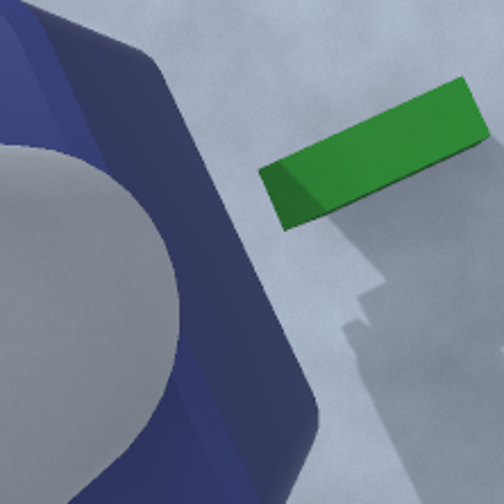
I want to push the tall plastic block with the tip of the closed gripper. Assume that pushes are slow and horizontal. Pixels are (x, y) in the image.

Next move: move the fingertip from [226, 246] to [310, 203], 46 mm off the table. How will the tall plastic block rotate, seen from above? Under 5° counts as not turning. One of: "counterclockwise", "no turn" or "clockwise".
no turn
